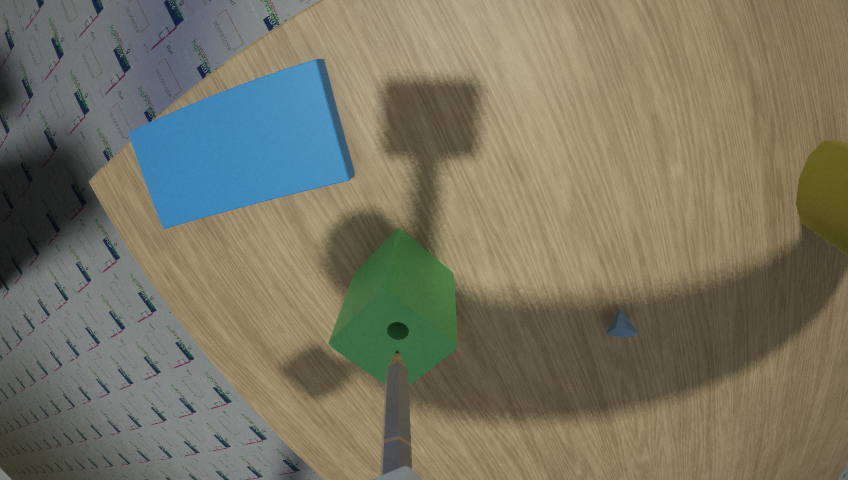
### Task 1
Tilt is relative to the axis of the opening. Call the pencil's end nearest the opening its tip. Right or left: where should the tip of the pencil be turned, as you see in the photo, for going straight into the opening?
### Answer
right
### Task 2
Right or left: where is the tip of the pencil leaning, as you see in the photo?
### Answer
left
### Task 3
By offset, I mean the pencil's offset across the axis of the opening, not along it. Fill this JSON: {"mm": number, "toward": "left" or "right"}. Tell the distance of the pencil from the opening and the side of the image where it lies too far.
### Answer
{"mm": 1, "toward": "right"}
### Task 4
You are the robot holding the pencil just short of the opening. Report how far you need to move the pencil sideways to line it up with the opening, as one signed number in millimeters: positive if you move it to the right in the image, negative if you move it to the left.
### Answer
-1 mm
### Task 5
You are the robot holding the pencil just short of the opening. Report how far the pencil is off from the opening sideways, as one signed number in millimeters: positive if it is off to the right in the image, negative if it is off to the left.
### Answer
+1 mm
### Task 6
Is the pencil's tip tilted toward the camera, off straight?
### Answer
No.
